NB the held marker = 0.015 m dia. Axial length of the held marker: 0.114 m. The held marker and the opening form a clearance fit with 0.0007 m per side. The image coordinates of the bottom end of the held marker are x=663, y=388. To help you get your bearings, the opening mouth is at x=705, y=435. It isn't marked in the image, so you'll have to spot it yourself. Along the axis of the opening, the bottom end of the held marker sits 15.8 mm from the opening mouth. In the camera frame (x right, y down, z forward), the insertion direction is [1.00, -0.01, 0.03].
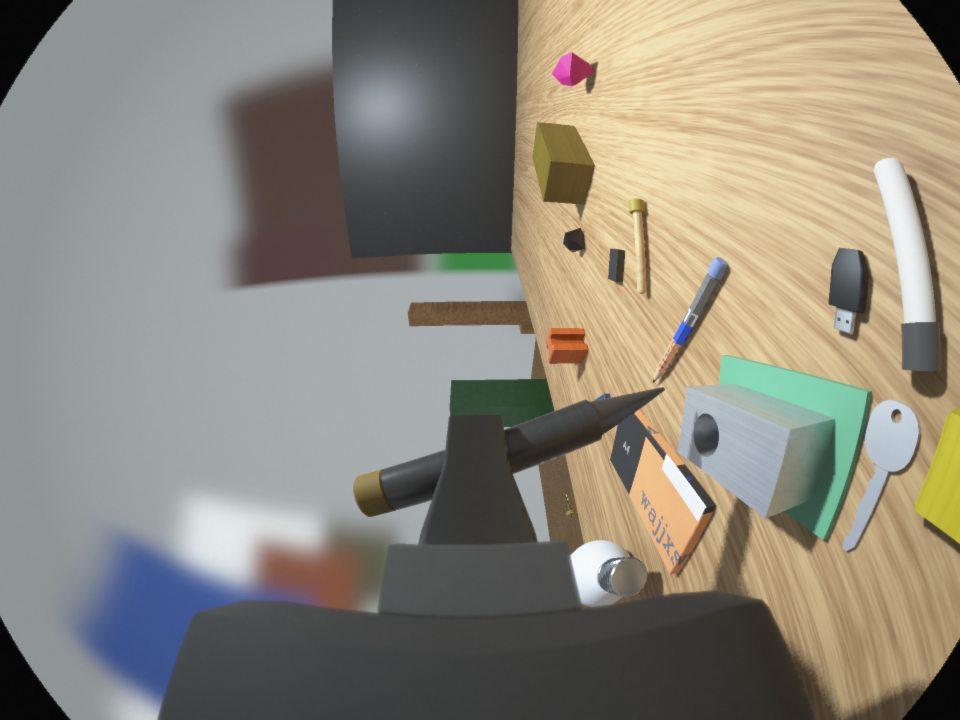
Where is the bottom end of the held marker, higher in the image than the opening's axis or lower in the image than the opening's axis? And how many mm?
18.5 mm higher
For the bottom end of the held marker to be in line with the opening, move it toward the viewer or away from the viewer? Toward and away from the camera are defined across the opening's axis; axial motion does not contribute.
toward
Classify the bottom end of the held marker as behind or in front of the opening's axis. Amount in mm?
4.1 mm behind
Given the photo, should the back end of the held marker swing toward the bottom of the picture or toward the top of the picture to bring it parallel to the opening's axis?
up
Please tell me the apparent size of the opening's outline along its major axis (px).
44
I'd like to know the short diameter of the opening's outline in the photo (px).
25
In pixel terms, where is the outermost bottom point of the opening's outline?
x=706, y=456
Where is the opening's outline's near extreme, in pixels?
x=719, y=435
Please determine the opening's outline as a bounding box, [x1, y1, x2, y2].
[693, 413, 719, 457]
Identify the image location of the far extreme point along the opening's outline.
x=693, y=435
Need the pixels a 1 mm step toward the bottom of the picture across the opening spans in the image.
2.7
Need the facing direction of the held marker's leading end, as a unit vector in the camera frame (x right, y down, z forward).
[0.94, -0.32, 0.06]
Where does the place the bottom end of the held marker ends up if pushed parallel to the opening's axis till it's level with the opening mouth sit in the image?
x=696, y=387
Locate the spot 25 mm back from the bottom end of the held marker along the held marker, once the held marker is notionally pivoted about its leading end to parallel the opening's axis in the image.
x=602, y=391
